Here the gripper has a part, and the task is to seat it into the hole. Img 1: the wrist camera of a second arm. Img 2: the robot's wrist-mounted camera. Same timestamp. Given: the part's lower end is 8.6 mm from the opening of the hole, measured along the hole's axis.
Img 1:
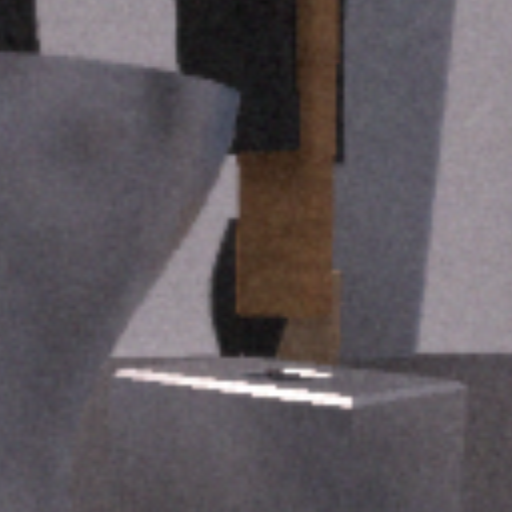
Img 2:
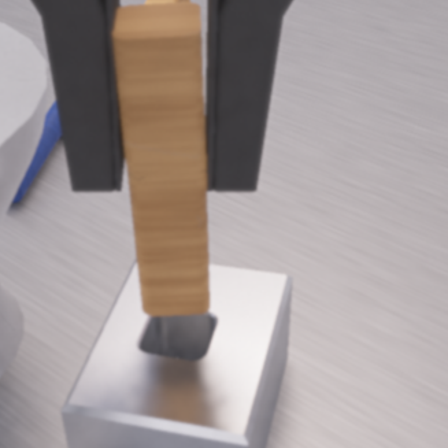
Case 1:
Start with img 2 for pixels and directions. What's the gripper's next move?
Twist the part 15° clockwise, as seen from its top. Then slide it straight in.
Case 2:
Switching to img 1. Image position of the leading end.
[284, 313]
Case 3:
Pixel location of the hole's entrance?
[282, 374]
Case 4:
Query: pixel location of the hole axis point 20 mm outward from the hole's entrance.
[287, 231]
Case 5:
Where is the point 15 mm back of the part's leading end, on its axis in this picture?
[286, 205]
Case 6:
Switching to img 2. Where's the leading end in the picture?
[176, 292]
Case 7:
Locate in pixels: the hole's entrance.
[178, 331]
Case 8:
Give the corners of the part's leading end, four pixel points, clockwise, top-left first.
[143, 273], [209, 270], [211, 313], [141, 316]
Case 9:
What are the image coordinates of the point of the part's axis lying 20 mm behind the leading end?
[169, 188]
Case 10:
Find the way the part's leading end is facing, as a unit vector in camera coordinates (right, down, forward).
[0.05, 0.76, 0.65]
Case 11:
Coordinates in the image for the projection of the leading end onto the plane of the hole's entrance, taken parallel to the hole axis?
[178, 331]
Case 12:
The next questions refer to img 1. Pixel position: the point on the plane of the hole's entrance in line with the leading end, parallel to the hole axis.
[281, 374]
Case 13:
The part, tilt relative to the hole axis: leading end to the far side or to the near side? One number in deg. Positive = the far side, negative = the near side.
0
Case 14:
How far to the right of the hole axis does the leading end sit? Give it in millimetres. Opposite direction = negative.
-0.1
